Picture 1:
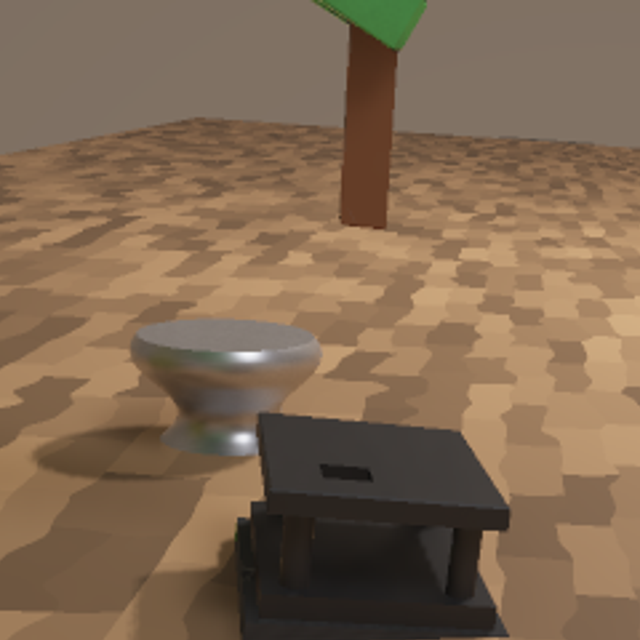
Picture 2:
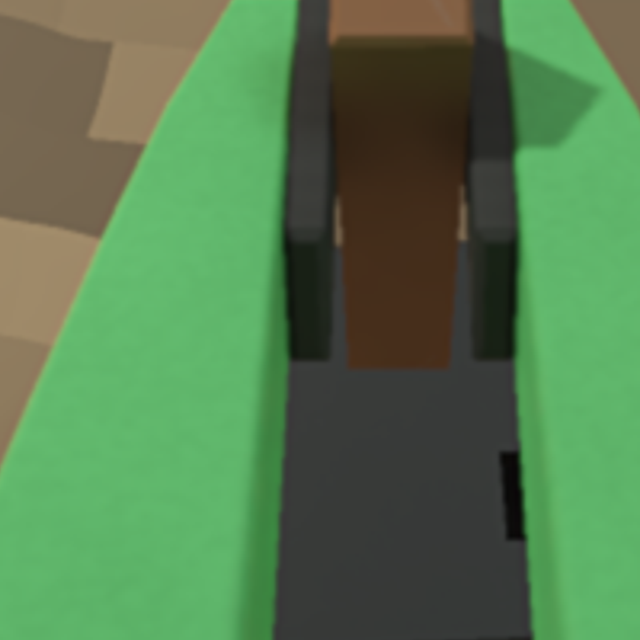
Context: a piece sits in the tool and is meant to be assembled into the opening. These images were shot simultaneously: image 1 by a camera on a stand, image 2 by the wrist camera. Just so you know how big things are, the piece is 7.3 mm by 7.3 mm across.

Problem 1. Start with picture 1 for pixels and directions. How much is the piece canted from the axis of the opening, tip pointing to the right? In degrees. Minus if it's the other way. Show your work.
Tip at (362, 225)
20 mm back along its center line: (370, 95)
If it were straight, that would be at (374, 96)
The difference has a component of 4.4 px to the left
At about 6.43 px/mm, that's 4.4 / 6.43 = 0.7 mm
Its rear end leans asin(0.7 / 20) = 2° that way, so its tip points to the right
So: 2
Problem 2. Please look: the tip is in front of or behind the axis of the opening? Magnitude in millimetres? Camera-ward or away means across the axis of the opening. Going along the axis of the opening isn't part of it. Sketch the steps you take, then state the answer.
Picture 1: tip at (362, 225), opening at (346, 472)
Picture 2: tip at (398, 323), opening at (548, 493)
Let g be the gap along the axis, d the offset away from picture 1's camera, and s the offset to the right in picture 1
s ≈ -1.2 mm
In picture 1 it looks 40.6 mm out along the axis: 0.96 g + 0.27 d = 40.6
In picture 2 it looks -12.8 mm across the axis (right is positive): -0.99 d - 0.15 s = -12.8
Solving: g = 38.6 mm, d = 13.1 mm
So: 13.1 mm behind
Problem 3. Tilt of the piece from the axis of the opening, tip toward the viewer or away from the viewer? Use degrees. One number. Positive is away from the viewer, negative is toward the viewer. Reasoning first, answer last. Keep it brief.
If it were straight, the piece would be seen about 84° from end-on
It's seen about 84° from end-on
Its rear end leans 84 - 84 = 0°
So: 0
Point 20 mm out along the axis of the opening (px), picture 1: (357, 352)
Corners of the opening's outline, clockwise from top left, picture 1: (319, 463), (368, 468), (374, 482), (322, 477)
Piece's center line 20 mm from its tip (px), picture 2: (399, 206)
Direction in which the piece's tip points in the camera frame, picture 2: [0.01, 0.47, 0.88]
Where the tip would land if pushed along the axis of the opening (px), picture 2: (399, 497)
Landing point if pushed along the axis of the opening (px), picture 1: (340, 451)
